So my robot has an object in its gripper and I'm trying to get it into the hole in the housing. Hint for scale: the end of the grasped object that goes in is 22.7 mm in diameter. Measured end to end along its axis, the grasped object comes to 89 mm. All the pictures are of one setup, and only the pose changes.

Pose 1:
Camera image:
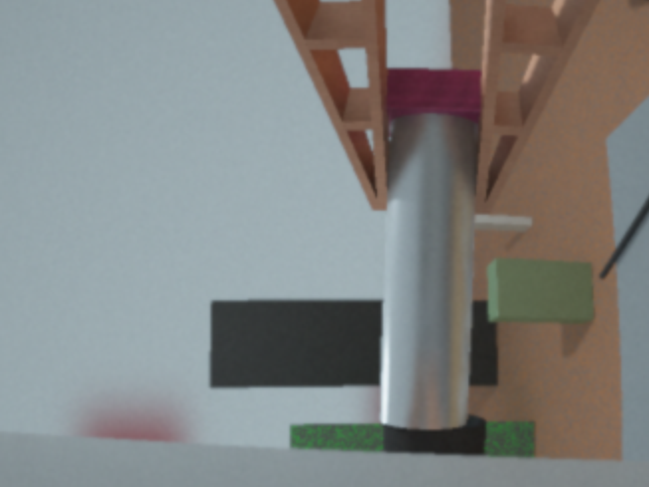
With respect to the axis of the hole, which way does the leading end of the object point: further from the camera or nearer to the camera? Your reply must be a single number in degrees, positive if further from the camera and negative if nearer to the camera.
0

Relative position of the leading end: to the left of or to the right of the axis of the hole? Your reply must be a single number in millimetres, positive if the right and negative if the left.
-3.1
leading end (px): (423, 420)
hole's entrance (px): (435, 418)

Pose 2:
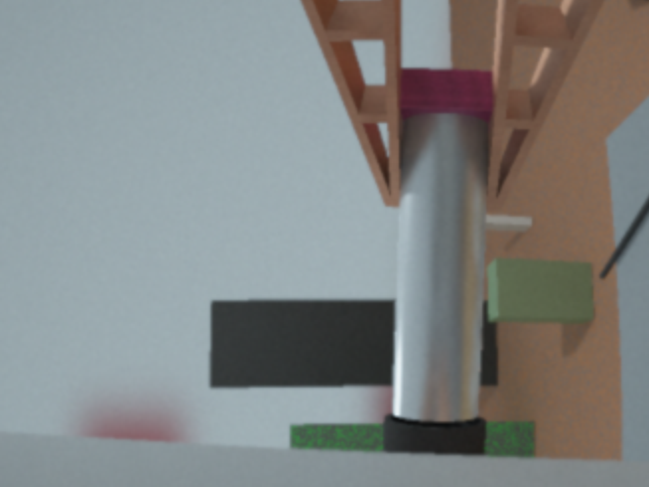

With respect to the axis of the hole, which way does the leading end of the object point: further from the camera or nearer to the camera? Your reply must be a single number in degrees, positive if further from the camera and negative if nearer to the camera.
0

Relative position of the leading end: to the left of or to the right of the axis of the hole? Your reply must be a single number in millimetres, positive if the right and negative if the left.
0.0
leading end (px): (435, 413)
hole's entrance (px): (435, 418)

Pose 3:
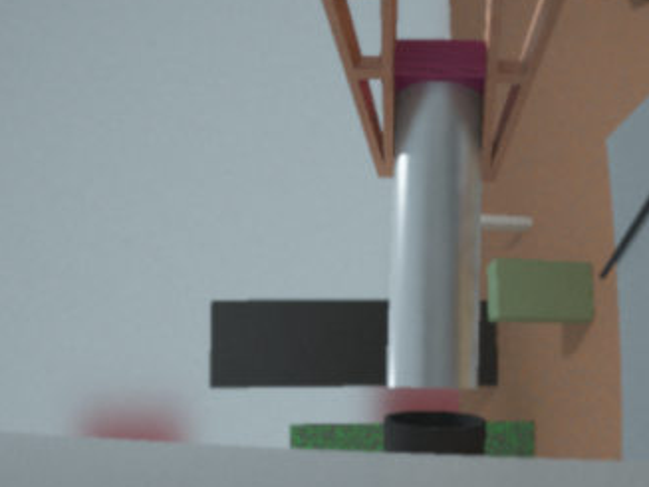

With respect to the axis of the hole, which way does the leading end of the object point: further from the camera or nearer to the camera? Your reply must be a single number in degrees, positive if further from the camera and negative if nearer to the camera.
-7

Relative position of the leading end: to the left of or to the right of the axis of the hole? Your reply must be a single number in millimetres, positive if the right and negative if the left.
-1.1
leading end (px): (432, 387)
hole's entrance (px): (435, 418)

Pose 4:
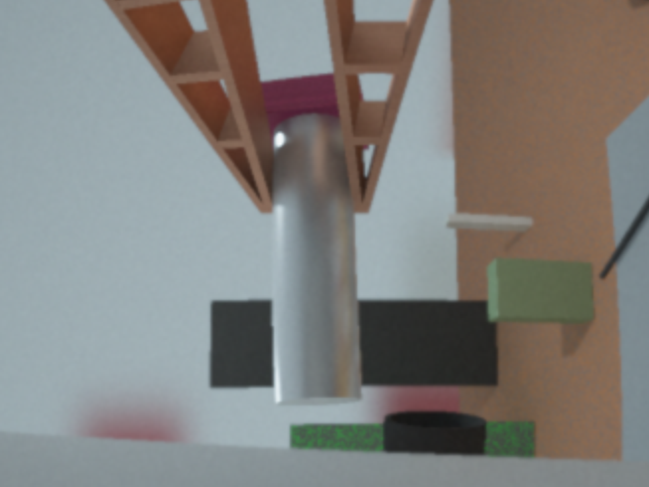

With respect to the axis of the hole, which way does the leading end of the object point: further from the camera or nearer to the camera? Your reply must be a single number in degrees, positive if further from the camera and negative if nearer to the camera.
-14

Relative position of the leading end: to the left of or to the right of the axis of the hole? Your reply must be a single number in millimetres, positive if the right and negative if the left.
-31.0
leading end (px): (318, 401)
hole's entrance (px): (435, 418)
